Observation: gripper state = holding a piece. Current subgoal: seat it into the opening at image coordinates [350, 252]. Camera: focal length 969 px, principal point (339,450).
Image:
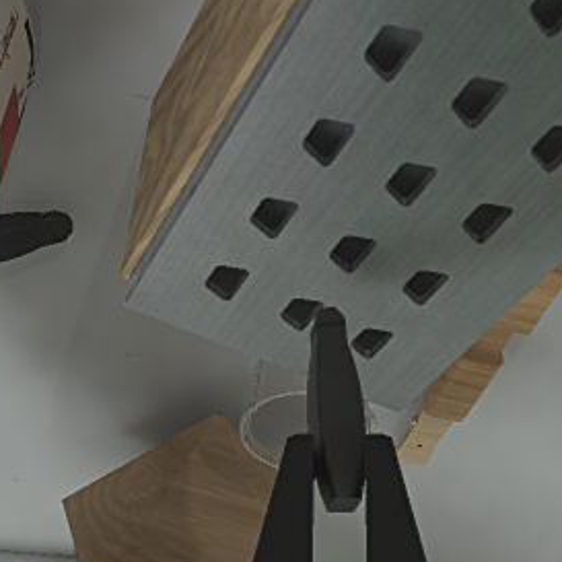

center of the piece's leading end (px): (324,313)
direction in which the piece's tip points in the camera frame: [-0.09, -0.90, 0.43]
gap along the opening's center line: 0.83 cm
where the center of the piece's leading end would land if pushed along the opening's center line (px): (325,278)
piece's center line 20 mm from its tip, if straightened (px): (323,405)

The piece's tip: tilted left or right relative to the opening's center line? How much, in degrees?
5° left

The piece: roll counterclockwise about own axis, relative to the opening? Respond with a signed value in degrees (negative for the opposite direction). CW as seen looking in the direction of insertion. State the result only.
18

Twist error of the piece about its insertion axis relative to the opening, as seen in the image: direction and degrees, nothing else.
counterclockwise 18°

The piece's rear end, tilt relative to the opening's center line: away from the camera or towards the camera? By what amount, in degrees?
10° away

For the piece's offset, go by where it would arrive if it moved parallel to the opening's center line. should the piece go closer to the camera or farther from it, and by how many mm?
closer to the camera, 6.2 mm

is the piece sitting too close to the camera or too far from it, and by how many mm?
too far from the camera, 6.2 mm
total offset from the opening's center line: 0.76 cm
